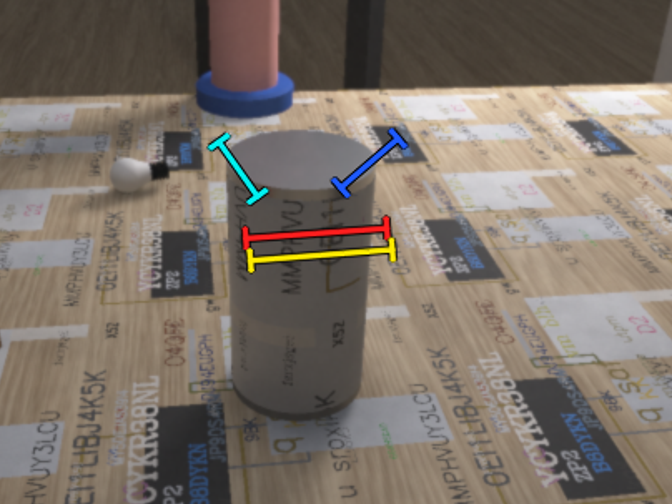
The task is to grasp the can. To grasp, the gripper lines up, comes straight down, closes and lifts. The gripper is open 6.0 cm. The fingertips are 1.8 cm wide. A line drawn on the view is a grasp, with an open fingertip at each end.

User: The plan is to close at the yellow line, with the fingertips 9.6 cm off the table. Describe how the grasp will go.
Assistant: A finger catches its edge, and pushes it aside.
